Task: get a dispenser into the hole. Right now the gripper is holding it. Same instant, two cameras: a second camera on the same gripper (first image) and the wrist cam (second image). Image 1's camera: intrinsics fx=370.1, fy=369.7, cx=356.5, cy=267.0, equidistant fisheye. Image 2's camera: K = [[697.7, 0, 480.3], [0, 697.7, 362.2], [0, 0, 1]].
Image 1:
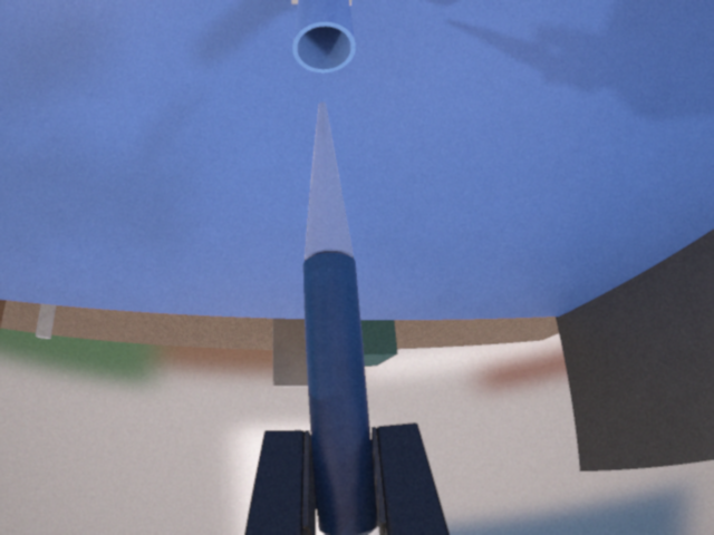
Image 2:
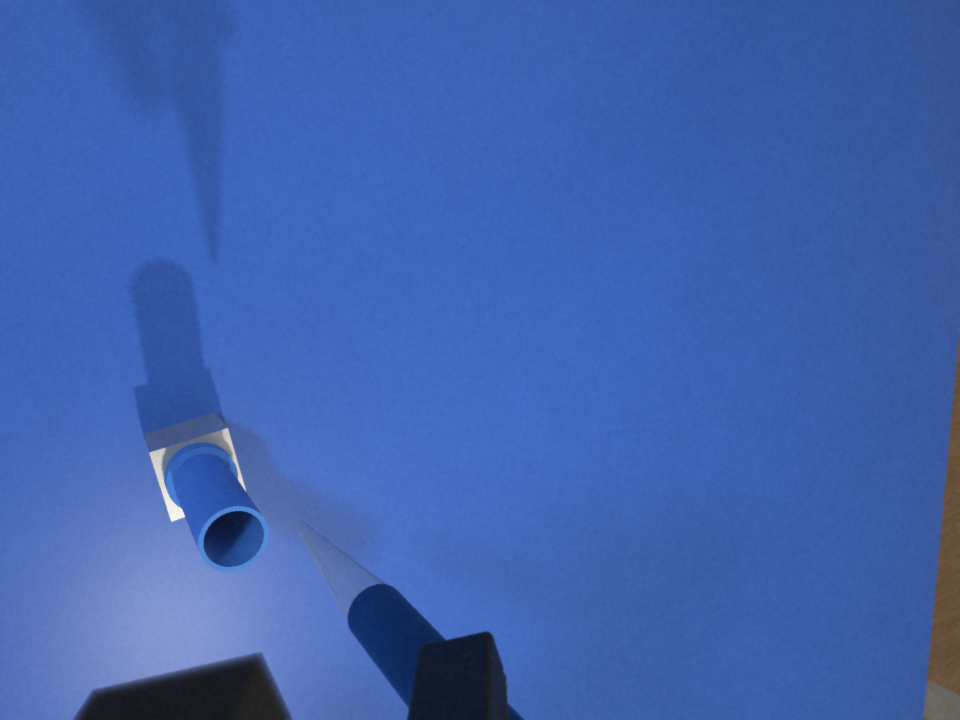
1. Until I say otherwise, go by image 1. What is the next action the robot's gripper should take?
Shift the dispenser 15 mm to the near side. Then slide it straight in.

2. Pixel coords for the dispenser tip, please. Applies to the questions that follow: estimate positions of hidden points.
(322, 104)

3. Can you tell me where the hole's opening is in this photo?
(324, 48)

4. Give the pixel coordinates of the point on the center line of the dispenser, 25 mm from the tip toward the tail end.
(324, 171)

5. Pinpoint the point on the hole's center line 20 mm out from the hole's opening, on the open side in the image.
(325, 91)

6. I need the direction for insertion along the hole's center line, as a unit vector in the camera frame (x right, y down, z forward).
[-0.07, -0.91, 0.42]

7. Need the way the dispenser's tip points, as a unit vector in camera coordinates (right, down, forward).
[-0.08, -0.91, 0.40]

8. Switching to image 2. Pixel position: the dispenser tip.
(300, 524)

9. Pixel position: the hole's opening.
(234, 539)

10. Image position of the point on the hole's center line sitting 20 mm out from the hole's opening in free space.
(251, 571)

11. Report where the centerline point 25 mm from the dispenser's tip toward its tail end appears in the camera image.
(332, 562)

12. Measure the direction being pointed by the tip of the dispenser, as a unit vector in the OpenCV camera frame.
[-0.51, -0.13, 0.85]

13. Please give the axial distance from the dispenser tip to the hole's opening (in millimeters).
7

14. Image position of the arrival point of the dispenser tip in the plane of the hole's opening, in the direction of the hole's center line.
(293, 515)

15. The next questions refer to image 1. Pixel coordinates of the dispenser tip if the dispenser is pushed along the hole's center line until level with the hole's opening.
(322, 90)

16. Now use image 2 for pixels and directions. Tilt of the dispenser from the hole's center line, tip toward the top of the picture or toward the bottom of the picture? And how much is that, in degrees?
1° down
